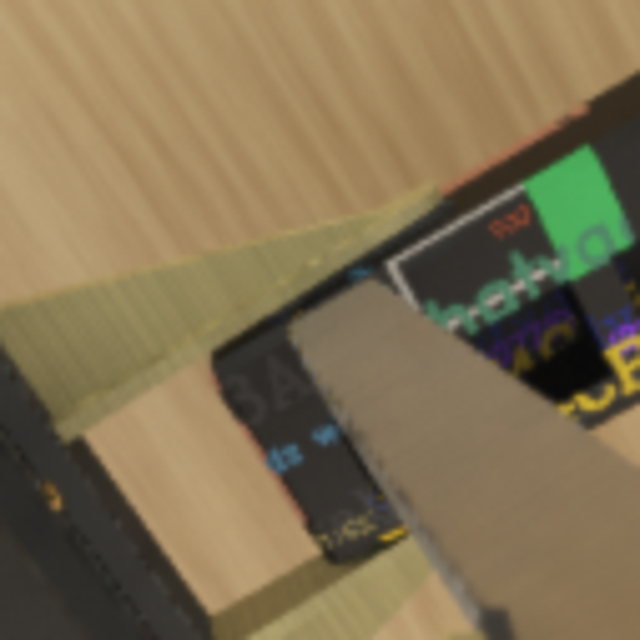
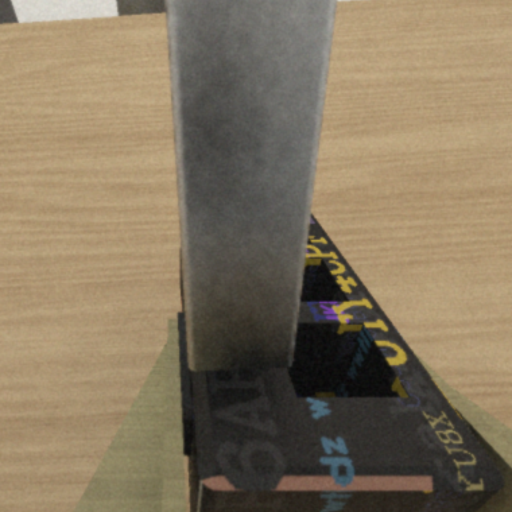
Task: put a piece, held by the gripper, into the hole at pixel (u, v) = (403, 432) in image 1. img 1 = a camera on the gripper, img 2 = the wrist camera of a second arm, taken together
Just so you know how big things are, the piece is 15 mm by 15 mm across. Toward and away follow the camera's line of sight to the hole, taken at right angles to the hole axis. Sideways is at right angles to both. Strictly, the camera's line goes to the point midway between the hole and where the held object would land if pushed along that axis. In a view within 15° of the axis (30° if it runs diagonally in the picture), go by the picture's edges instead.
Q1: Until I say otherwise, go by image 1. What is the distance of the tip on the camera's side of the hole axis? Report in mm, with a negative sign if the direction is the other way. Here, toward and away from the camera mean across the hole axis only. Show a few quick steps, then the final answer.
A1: Image 1: tip at (354, 346), hole at (403, 432)
Image 2: tip at (234, 337), hole at (333, 356)
Let g be the gap along the axis, d the offset away from image 1's camera, and s the offset to the right in image 1
s ≈ -2.6 mm
In image 1 it looks -14.1 mm out along the axis: 0.37 g + 0.93 d + 0.02 s = -14.1
In image 2 it looks -2.8 mm out along the axis: 0.75 g + 0.25 d + 0.61 s = -2.8
Solving: g = 3.9 mm, d = -16.7 mm
Final answer: 16.7
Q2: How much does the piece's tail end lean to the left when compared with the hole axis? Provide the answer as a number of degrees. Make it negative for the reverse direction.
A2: -5
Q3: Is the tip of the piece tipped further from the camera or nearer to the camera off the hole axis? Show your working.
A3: Tip at (354, 346)
50 mm back along its center line: (423, 421)
If it were straight, that would be at (397, 474)
The difference has a component of 39.6 px nearer to the camera
At about 8.31 px/mm, that's 39.6 / 8.31 = 4.8 mm
Its tail end leans asin(4.8 / 50) = 6° that way, so its tip points further from the camera
Final answer: Further
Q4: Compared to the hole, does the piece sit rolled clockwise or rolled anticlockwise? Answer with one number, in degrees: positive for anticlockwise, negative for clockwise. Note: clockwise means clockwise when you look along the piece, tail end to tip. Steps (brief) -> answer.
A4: Across its tip, its midline runs from (308, 372) to (399, 320)
Matched to the hole, that would run from (309, 374) to (398, 319)
So it's rolled about 2° clockwise
Final answer: -2
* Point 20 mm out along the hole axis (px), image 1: (422, 482)
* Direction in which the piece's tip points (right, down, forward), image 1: [-0.12, -0.32, 0.94]
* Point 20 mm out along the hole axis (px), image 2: (374, 250)
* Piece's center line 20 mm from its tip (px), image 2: (236, 217)
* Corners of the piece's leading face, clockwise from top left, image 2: (187, 314), (272, 310), (294, 367), (188, 371)
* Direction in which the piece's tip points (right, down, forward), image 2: [0.08, 0.85, 0.52]
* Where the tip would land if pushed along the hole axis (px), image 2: (232, 354)
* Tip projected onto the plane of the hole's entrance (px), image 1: (351, 339)
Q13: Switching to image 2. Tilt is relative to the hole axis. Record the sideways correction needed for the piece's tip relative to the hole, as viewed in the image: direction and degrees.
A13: Left, 7°
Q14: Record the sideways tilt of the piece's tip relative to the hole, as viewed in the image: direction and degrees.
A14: Right, 7°
